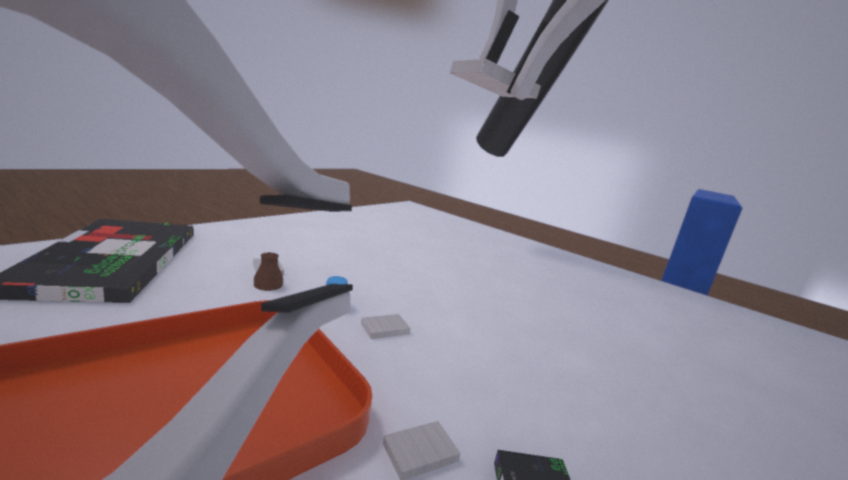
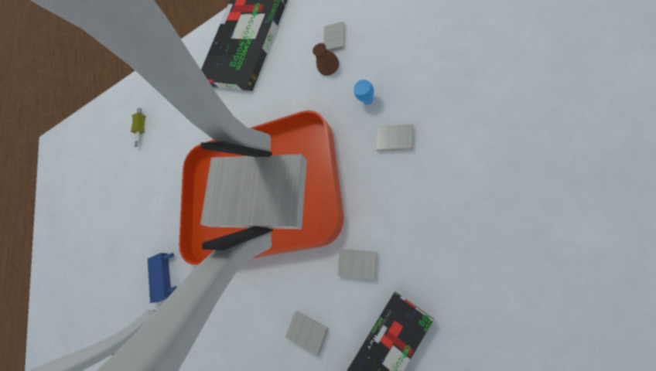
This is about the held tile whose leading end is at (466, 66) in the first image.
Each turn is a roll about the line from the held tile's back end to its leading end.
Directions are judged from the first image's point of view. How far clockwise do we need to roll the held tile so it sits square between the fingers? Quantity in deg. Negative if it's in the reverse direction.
16
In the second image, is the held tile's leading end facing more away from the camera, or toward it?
Away
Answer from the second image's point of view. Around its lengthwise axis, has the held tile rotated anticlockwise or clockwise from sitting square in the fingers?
Clockwise
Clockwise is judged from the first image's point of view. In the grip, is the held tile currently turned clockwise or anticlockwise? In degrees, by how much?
16° anticlockwise
